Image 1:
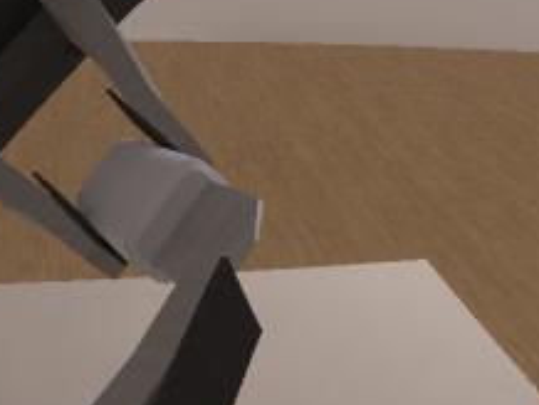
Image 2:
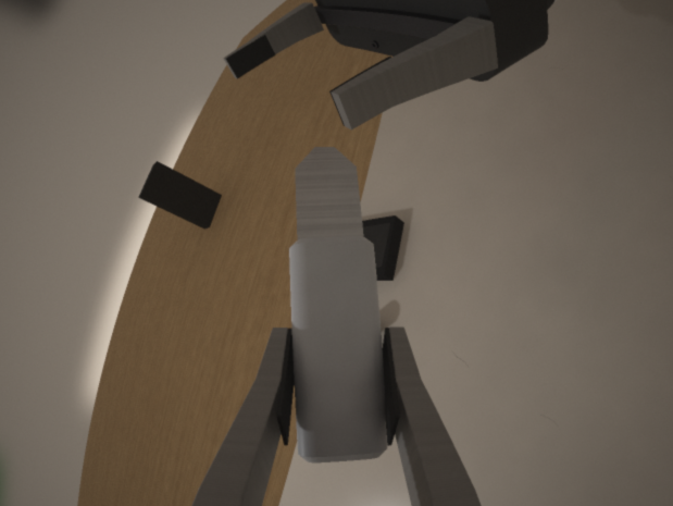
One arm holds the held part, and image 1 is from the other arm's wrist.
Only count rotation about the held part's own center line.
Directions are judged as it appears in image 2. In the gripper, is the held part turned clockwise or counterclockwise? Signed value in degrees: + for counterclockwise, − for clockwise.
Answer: -4.1

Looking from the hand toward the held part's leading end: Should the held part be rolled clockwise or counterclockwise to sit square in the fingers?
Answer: counterclockwise
